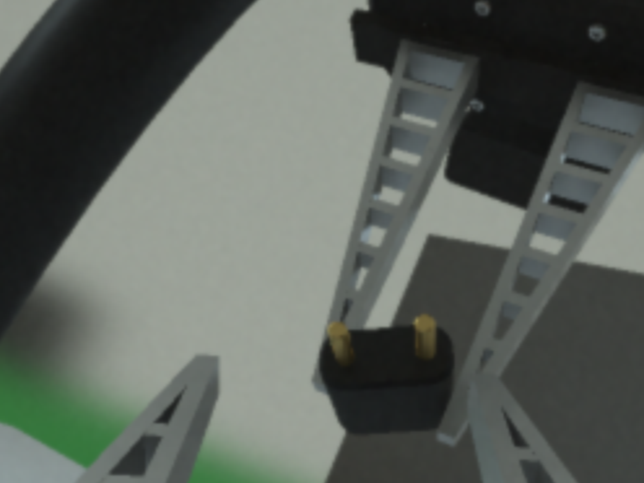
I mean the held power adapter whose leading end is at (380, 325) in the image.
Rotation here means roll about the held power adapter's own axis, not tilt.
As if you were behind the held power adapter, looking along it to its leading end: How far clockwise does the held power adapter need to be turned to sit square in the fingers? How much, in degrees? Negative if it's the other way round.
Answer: -27
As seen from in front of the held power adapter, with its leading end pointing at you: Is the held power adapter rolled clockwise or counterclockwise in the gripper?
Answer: Counterclockwise
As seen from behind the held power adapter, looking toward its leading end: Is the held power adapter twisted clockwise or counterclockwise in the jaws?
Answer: Clockwise
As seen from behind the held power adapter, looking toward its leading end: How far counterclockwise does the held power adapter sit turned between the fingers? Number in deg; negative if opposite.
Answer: -27
